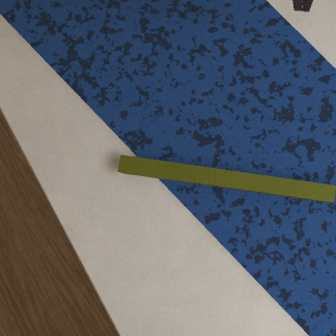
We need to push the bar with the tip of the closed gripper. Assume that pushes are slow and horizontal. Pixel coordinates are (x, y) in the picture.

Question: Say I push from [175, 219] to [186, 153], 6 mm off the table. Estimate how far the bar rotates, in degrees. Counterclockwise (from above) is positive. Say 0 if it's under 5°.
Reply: -19
